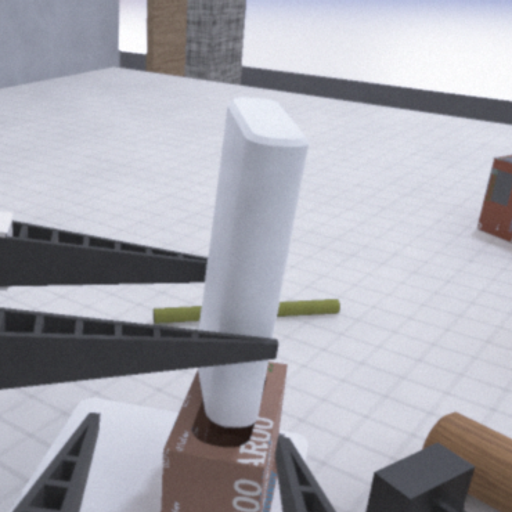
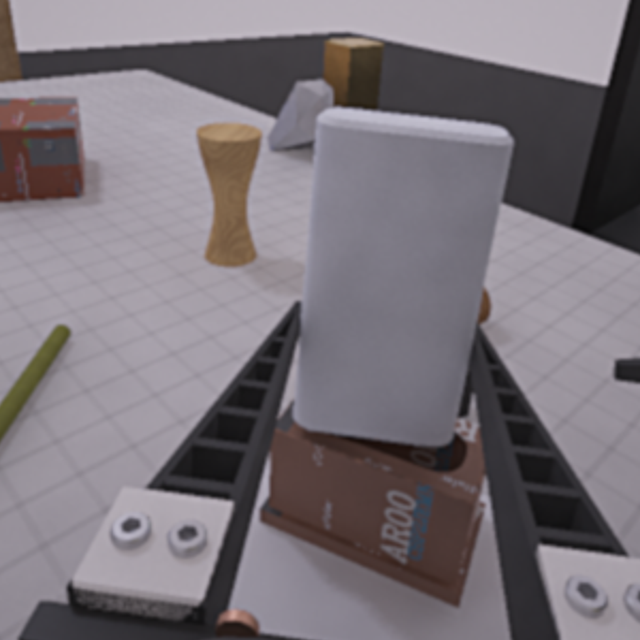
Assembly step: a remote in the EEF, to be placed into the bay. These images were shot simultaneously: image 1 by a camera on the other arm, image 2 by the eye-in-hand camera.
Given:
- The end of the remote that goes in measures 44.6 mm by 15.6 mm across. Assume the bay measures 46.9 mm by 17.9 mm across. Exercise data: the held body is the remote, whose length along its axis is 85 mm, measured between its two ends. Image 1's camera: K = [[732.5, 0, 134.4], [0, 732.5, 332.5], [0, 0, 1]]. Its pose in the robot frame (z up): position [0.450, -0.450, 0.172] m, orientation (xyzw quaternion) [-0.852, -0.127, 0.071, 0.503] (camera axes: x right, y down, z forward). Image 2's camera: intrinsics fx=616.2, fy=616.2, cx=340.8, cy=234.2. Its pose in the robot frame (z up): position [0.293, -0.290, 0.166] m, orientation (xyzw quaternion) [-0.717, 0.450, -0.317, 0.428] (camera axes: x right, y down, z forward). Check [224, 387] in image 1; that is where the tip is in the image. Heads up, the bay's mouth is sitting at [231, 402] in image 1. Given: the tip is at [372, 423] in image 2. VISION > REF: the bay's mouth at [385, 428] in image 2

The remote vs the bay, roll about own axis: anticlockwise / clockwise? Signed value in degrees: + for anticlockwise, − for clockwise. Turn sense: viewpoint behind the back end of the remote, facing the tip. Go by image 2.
18.1

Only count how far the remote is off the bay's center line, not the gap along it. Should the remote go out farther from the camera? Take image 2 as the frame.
Yes

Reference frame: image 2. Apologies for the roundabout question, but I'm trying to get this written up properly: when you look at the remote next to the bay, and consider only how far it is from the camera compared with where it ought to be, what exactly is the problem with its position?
It's too close to the camera

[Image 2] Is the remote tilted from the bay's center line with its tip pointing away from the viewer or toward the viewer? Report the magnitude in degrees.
toward, 3.5°

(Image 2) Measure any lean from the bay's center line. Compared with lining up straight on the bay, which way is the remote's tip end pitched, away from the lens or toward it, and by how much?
Toward the lens, 3.5°

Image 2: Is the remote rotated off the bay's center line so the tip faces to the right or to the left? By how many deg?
left, 1.1°
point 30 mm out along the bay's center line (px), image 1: [238, 318]
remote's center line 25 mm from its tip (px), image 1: [234, 318]
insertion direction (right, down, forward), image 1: [-0.01, 0.87, 0.48]
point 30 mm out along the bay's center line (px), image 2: [396, 342]
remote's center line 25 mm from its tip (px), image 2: [383, 347]
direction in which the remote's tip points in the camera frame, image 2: [-0.10, 0.92, 0.38]
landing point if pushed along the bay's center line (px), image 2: [371, 432]
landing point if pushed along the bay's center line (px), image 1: [223, 395]

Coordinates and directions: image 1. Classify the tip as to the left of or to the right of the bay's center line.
left

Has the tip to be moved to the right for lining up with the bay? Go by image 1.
yes

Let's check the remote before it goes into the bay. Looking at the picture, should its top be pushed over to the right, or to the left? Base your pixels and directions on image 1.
Left

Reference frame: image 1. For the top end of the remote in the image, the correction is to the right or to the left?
left

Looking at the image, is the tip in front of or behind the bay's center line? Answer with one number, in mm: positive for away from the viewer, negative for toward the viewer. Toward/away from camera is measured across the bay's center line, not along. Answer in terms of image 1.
3.4

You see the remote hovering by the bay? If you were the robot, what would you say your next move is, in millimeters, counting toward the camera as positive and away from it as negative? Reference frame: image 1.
+3.4 mm
